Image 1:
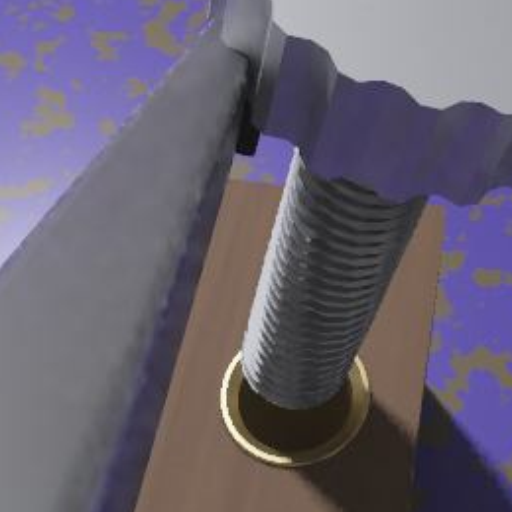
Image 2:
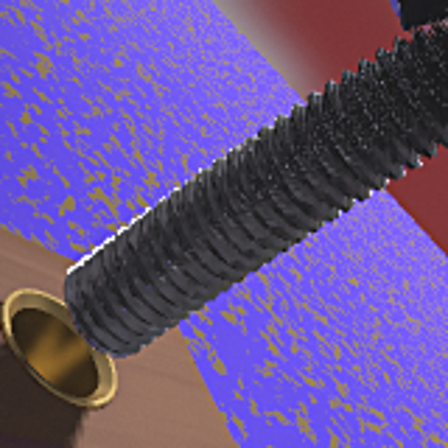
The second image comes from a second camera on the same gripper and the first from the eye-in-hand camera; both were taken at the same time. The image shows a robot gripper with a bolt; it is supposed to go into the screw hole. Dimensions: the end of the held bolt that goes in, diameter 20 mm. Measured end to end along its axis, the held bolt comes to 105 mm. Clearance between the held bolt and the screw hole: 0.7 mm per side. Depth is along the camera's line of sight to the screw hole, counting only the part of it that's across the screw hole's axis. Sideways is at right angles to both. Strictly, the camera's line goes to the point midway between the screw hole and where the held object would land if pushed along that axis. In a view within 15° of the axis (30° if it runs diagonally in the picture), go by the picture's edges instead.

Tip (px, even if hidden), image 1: (295, 359)
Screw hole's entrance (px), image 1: (295, 391)
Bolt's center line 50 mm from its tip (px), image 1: (349, 209)
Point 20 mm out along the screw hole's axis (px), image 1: (291, 340)
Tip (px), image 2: (100, 313)
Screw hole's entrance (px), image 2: (62, 345)
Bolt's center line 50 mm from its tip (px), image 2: (315, 161)
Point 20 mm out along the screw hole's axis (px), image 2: (128, 274)
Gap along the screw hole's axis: 10 mm
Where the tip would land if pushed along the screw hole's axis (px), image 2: (68, 347)
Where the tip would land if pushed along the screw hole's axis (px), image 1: (297, 384)
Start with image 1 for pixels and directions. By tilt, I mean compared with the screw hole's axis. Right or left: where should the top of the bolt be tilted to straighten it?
left
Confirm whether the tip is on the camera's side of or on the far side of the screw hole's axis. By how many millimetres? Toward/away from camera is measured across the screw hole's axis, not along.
Far side, 1 mm
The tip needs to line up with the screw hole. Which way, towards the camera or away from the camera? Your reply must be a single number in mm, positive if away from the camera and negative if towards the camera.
-1
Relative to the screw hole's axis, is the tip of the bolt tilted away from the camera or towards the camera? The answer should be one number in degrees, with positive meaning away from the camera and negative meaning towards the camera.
+3
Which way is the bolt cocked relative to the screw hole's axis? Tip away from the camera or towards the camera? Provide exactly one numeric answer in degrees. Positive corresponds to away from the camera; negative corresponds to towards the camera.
+3
